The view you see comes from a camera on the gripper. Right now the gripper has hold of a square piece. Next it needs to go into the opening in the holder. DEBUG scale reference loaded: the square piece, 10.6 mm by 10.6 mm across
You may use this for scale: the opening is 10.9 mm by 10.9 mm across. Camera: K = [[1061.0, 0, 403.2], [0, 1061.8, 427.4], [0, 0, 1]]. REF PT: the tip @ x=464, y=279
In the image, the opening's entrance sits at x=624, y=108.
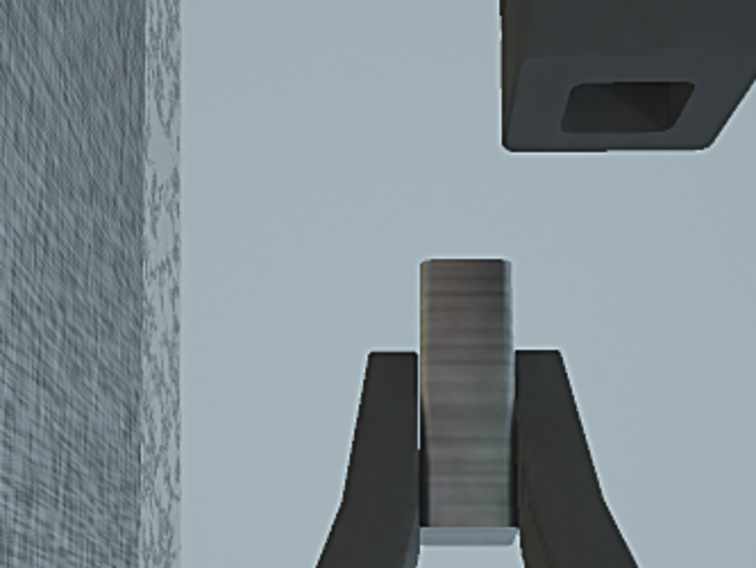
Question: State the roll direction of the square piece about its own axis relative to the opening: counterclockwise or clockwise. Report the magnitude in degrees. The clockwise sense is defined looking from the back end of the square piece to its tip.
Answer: Clockwise, 1°
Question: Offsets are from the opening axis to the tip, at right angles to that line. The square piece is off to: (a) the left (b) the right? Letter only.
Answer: a
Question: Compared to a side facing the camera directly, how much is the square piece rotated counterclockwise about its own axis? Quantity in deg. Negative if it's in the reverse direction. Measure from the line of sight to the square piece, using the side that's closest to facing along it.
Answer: -3
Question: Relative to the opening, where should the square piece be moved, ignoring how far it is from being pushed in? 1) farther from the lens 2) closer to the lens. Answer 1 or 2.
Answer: 2
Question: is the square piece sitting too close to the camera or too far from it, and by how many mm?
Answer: too far from the camera, 28.2 mm
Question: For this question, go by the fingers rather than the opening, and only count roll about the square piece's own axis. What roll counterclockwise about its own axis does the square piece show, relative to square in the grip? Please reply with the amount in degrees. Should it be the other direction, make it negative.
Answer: 0
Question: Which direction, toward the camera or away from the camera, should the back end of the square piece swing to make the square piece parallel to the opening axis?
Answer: Away
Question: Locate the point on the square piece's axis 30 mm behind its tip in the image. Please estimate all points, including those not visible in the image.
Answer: x=467, y=527
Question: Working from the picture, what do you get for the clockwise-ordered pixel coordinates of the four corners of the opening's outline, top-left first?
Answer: x=572, y=82, x=699, y=81, x=670, y=132, x=557, y=133
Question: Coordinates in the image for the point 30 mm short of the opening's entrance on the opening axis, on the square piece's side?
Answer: x=634, y=433
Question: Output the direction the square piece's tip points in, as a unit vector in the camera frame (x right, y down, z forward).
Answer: [0.01, -0.95, 0.30]
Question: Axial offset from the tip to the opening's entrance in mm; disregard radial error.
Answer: 7.8 mm
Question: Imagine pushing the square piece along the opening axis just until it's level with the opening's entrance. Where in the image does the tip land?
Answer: x=463, y=216
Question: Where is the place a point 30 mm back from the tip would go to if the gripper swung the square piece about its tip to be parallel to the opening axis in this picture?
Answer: x=467, y=533
